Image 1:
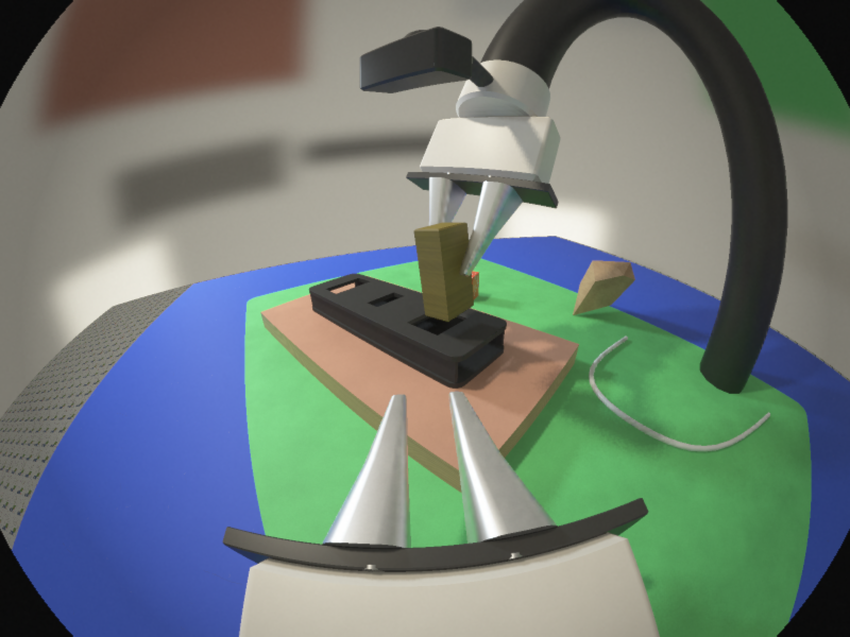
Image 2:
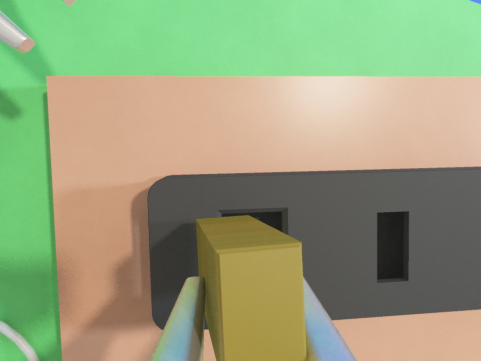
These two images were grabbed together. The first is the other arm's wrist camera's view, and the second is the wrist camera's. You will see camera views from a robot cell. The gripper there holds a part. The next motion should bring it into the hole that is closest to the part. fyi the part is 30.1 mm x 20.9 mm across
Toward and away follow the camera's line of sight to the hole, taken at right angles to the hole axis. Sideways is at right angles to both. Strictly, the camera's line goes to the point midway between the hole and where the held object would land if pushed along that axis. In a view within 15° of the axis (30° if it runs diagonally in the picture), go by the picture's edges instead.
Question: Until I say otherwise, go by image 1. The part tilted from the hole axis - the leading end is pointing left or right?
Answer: right

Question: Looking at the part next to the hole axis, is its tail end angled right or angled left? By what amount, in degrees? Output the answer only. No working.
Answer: 5.4 degrees left

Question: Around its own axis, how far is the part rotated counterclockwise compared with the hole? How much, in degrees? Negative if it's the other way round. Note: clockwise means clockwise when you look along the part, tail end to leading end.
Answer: 1.1

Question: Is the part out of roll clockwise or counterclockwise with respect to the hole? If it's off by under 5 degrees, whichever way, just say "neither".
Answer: neither

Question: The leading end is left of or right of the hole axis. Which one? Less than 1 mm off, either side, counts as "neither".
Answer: right

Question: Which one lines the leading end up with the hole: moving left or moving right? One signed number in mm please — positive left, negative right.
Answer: 7.9

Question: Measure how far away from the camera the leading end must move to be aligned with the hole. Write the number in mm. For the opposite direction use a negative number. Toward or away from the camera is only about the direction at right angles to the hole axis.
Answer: 11.9

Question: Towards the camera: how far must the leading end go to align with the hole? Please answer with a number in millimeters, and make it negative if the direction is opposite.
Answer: -11.9

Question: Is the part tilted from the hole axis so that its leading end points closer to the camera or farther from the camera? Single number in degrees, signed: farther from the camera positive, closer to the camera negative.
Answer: -1.3

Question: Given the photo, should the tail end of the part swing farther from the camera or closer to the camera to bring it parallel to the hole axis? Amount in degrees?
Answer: 1.3 degrees closer
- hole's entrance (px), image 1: (439, 319)
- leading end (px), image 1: (450, 311)
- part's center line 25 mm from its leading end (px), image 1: (446, 278)
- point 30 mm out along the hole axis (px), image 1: (439, 282)
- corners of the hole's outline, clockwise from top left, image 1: (410, 322), (441, 307), (467, 316), (437, 333)
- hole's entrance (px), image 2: (253, 254)
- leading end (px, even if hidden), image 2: (223, 254)
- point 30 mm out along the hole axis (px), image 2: (266, 276)
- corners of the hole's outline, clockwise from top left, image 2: (221, 214), (283, 212), (284, 293), (223, 296)
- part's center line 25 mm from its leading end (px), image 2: (235, 270)
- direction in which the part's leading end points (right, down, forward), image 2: [-0.19, -0.01, 0.98]
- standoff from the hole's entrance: 12.2 mm
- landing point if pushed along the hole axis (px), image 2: (222, 246)
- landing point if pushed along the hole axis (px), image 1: (450, 326)
